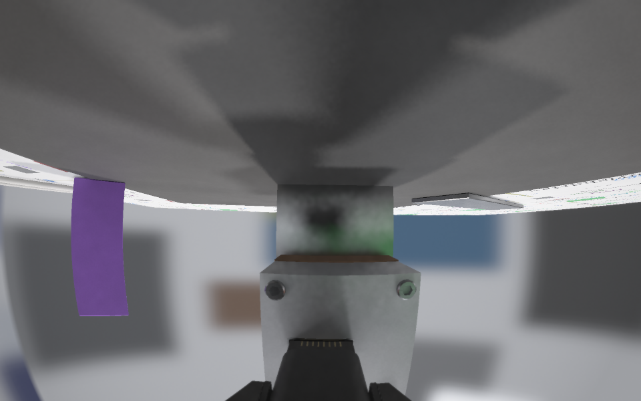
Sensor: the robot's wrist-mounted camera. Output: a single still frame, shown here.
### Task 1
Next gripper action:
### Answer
It's lined up and straight, so guide it straight in.

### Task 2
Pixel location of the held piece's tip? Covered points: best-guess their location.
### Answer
(321, 350)

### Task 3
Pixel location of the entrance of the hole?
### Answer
(320, 350)

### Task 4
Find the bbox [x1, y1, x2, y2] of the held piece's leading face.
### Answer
[290, 340, 352, 359]

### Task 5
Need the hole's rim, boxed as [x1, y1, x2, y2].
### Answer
[288, 339, 353, 359]

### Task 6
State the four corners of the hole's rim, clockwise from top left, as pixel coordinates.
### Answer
(288, 339), (353, 339), (352, 359), (289, 358)

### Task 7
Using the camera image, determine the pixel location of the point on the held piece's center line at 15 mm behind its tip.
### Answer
(320, 373)

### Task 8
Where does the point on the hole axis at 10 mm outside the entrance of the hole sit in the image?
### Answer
(320, 365)

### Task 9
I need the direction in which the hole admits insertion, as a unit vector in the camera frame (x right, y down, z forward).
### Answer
[0.01, 0.09, 1.00]

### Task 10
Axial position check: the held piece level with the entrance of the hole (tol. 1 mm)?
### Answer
Yes

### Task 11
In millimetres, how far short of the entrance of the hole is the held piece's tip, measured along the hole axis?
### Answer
0.2 mm

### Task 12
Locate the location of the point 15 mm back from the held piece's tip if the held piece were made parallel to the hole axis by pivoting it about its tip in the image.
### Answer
(320, 373)

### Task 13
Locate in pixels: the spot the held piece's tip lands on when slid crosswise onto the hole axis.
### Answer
(320, 350)

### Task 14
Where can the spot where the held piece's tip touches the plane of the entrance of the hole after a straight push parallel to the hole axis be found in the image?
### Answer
(321, 350)

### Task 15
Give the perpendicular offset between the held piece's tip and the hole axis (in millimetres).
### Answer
0.1
